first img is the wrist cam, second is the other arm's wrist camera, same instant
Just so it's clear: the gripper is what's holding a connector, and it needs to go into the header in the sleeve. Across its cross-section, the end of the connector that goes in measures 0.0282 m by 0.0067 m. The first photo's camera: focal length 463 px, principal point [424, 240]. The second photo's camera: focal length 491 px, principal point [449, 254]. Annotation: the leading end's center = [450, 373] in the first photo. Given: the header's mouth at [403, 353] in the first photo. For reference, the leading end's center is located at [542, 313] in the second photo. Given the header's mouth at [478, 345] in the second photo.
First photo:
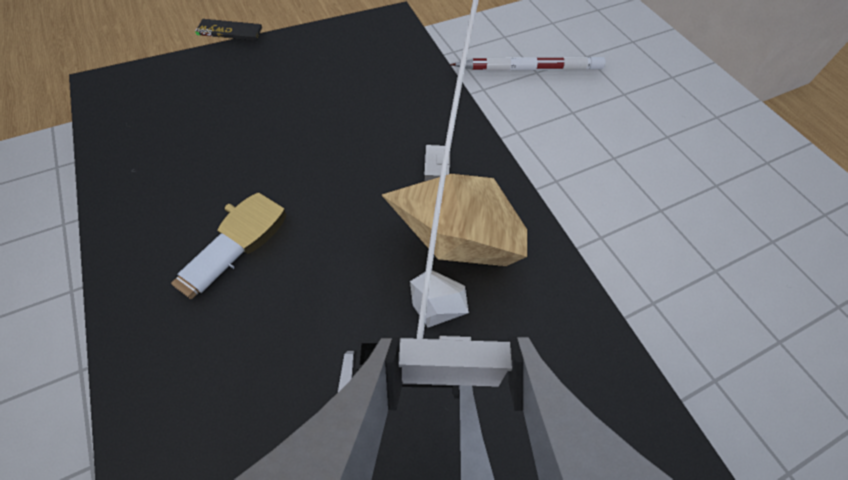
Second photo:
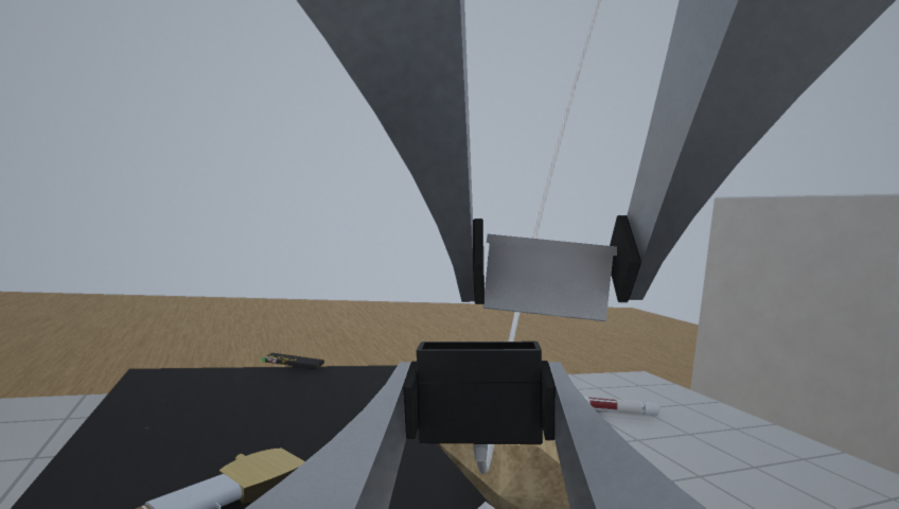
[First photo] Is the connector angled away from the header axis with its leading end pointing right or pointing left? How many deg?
left, 7°
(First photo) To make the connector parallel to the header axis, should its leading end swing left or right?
right
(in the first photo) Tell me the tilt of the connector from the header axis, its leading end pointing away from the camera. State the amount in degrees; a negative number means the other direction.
-1
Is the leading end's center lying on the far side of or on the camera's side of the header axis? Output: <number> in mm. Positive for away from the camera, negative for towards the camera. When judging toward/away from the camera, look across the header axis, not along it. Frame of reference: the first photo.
-13.0
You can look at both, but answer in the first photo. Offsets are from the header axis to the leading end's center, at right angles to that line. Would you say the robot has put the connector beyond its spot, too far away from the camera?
No
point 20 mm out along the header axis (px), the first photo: [395, 332]
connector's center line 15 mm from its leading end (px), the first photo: [454, 356]
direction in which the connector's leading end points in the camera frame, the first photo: [-0.04, 0.56, 0.83]
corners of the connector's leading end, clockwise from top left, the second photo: [482, 305], [599, 317], [606, 321], [482, 308]
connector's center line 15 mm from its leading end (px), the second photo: [548, 250]
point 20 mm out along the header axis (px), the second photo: [477, 268]
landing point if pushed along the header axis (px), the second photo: [542, 354]
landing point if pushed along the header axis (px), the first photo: [451, 382]
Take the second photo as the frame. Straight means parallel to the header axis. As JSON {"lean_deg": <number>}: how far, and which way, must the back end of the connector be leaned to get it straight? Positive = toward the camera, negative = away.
{"lean_deg": 3}
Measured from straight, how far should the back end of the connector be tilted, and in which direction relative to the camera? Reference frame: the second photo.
3°, toward the camera
